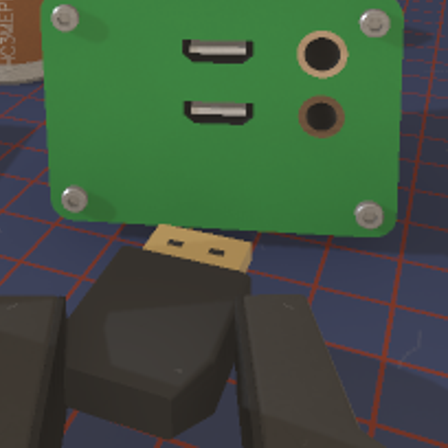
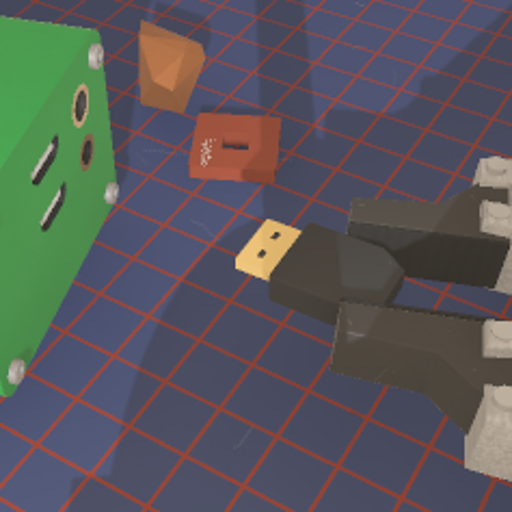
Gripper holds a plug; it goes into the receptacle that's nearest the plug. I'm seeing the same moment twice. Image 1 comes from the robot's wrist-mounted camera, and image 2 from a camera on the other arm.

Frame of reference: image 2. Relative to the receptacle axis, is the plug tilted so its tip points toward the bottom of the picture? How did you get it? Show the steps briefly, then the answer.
Tip at (250, 245)
30 mm back along its center line: (382, 295)
If it were straight, that would be at (392, 272)
The difference has a component of 24.1 px toward the bottom of the picture
At about 4.97 px/mm, that's 24.1 / 4.97 = 4.8 mm
Its back end leans asin(4.8 / 30) = 9° that way, so its tip points toward the top of the picture
Final answer: No
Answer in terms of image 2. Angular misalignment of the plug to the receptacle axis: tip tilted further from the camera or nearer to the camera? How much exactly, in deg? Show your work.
If it were straight, the plug would be seen about 81° from end-on
It's seen about 70° from end-on
Its back end leans 81 - 70 = 11° nearer to the camera, so its tip points further from the camera
Final answer: 11 deg further
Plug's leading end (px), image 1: (205, 245)
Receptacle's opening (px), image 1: (218, 113)
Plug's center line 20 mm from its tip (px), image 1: (155, 333)
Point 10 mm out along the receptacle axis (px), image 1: (216, 135)
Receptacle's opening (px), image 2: (54, 208)
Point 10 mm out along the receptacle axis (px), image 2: (96, 216)
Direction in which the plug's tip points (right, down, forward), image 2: [-0.85, -0.36, 0.39]
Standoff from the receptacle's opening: 45.2 mm
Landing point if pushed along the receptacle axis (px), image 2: (54, 209)
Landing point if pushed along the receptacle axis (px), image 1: (218, 113)
